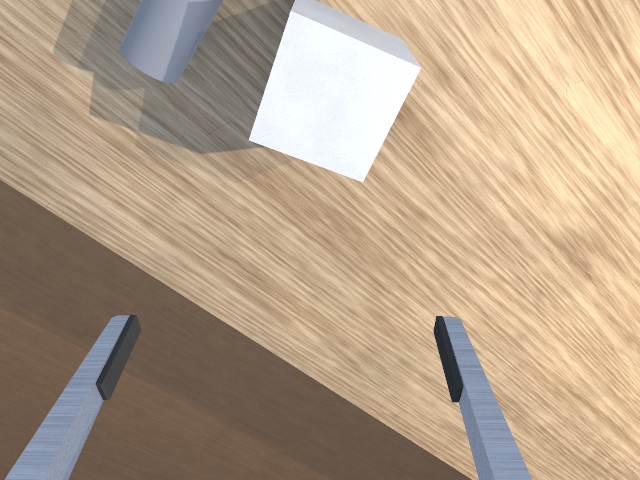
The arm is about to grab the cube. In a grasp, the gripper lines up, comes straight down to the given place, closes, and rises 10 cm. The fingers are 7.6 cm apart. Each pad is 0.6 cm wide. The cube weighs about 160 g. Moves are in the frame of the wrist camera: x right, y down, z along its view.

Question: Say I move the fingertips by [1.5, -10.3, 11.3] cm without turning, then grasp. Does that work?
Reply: Yes.

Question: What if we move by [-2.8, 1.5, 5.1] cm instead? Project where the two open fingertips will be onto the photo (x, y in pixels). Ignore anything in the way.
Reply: [120, 336] and [324, 337]

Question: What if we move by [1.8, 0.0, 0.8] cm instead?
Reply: [214, 316] and [490, 317]

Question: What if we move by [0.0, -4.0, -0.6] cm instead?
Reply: [129, 161] and [440, 161]

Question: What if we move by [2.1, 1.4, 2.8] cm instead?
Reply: [239, 348] and [477, 350]

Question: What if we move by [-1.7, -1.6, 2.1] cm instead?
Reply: [109, 257] and [359, 257]

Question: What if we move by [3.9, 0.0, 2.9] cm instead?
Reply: [297, 305] and [534, 306]

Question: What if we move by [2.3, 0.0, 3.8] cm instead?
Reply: [249, 301] and [472, 302]
